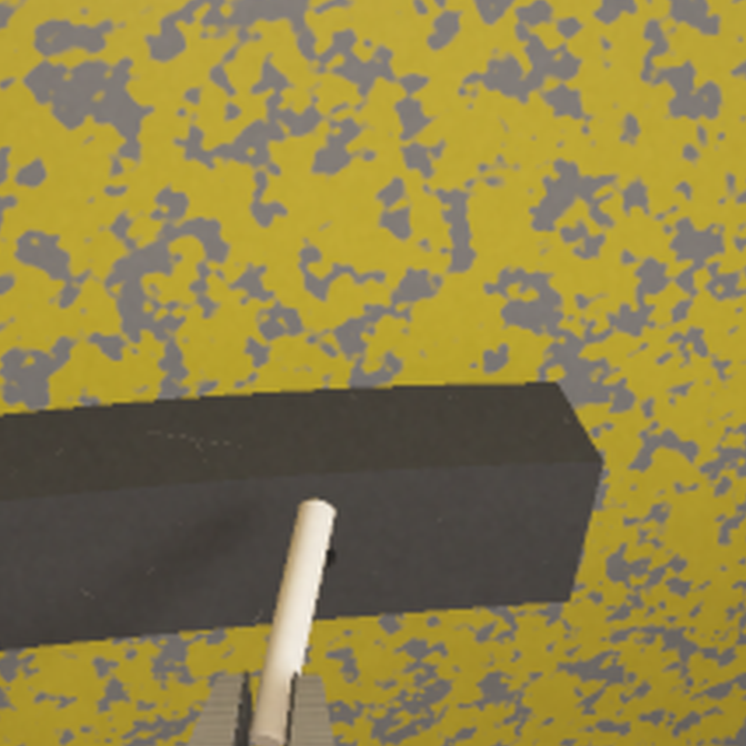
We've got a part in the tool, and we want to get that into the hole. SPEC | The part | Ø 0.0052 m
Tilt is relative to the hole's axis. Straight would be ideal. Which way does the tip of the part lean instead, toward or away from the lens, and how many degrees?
Toward the lens, 13°
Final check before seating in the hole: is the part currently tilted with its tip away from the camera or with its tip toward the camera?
It is tilted with its tip 13° toward the camera.
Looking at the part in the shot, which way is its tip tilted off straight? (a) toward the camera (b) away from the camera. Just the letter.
a
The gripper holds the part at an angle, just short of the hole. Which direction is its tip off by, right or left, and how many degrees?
Right, 23 degrees
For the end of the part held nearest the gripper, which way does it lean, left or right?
left
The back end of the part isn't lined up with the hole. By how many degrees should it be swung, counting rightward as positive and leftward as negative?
+23°
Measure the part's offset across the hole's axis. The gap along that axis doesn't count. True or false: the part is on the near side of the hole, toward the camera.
True
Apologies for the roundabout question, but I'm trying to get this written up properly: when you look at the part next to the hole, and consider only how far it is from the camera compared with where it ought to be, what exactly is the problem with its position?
It's too close to the camera
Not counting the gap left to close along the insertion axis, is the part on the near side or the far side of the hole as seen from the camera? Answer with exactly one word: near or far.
near
